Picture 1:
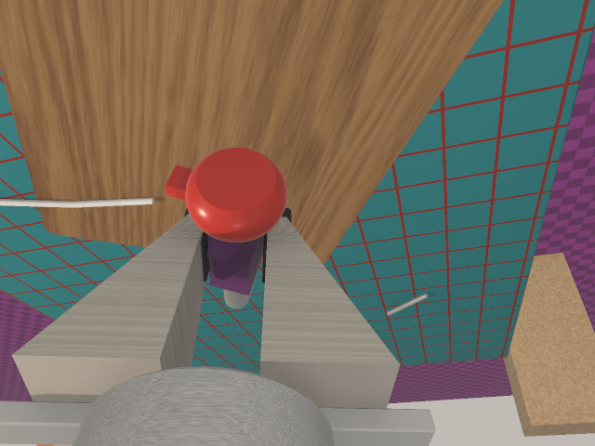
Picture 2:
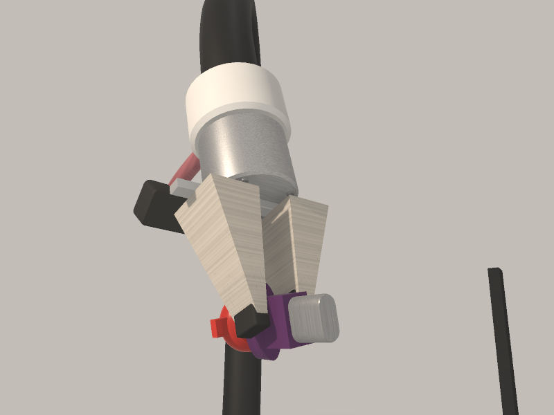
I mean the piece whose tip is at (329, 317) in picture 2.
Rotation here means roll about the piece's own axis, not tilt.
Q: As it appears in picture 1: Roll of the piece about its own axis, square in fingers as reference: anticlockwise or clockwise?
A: clockwise
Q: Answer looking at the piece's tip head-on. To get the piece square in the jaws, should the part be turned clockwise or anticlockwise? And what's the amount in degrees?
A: clockwise, 13.4 degrees
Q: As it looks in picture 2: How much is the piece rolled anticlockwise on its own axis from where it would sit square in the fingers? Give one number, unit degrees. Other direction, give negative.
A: +13.4
